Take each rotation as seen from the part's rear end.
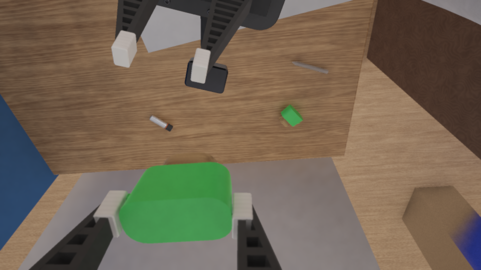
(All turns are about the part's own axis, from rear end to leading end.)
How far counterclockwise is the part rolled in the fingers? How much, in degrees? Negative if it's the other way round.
6
